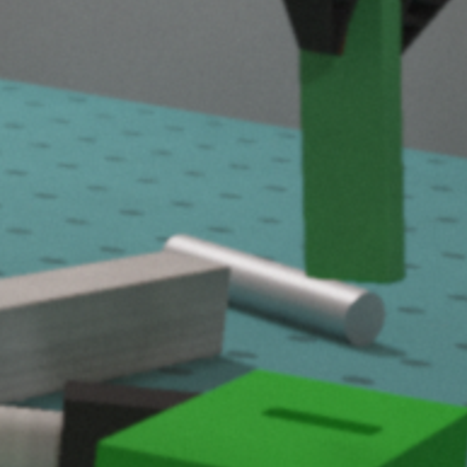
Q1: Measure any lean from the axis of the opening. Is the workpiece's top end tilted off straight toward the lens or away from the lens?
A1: Away from the lens, 2.6 degrees.
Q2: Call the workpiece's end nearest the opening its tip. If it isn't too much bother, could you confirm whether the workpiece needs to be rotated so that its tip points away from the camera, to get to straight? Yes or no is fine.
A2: Yes
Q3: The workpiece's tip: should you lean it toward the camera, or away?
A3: away
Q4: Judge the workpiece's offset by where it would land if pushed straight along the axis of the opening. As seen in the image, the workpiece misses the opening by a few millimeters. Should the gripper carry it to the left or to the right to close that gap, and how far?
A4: To the left, 3.2 mm
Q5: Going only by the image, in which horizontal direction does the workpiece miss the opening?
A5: Rightward
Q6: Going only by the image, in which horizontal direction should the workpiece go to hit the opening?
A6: Leftward
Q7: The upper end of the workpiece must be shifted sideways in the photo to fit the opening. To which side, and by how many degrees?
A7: Right, 7.9°
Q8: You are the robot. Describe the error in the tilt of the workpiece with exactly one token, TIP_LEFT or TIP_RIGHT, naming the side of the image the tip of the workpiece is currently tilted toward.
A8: TIP_RIGHT
